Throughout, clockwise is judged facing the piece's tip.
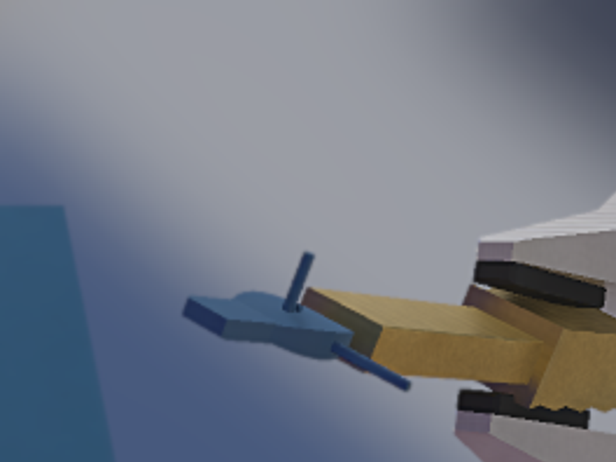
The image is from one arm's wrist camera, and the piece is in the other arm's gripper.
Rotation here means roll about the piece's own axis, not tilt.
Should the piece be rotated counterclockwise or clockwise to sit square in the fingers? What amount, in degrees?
counterclockwise, 20 degrees
